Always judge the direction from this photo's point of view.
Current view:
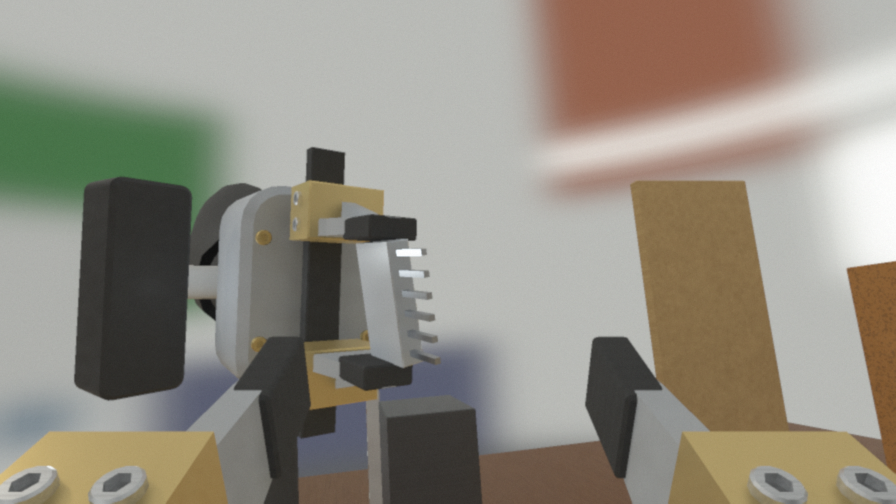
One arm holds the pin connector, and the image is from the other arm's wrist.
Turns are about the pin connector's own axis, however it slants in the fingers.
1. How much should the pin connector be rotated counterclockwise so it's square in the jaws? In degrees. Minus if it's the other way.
-11
